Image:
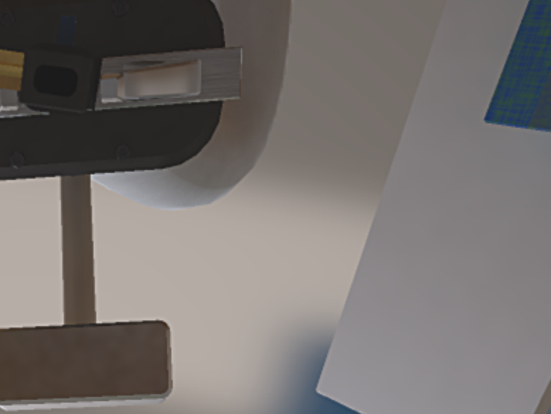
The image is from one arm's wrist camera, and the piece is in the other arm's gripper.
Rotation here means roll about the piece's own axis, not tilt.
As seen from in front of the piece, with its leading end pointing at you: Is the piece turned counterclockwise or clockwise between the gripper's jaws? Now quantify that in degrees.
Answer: Clockwise, 12°

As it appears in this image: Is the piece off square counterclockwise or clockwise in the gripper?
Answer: Clockwise

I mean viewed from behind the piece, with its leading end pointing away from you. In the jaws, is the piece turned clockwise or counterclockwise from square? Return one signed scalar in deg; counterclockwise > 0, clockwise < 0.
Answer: +12

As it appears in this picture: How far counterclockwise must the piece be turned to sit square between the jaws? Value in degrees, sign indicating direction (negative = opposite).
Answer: +12
